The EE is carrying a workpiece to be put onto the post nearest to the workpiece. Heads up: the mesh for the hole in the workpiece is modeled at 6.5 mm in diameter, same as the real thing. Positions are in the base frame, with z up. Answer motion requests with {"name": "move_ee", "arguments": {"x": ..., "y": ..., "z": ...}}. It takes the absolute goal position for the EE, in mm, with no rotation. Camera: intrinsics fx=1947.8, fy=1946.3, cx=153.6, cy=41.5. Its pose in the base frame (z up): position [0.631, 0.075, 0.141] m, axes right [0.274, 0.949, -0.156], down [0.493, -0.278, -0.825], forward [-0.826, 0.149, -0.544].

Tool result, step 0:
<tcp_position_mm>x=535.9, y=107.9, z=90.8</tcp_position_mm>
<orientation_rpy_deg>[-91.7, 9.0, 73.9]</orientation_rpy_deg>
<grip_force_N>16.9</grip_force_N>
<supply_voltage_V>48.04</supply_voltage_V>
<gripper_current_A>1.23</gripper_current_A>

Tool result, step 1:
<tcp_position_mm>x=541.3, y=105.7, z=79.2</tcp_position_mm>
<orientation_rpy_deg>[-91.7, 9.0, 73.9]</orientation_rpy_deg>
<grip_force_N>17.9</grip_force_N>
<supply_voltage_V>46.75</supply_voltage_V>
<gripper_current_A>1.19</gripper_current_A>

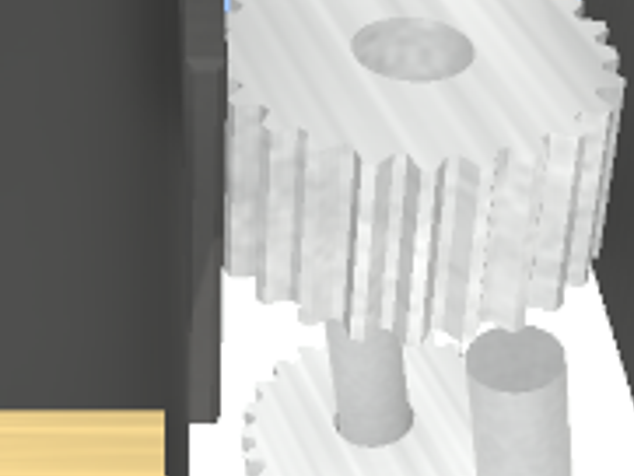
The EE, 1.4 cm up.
{"name": "move_ee", "arguments": {"x": 541.3, "y": 105.7, "z": 93.2}}
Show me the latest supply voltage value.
46.75 V
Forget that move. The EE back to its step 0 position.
{"name": "move_ee", "arguments": {"x": 535.9, "y": 107.9, "z": 90.8}}
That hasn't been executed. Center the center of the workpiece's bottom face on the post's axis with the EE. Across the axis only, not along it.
{"name": "move_ee", "arguments": {"x": 542.8, "y": 111.4, "z": 79.2}}
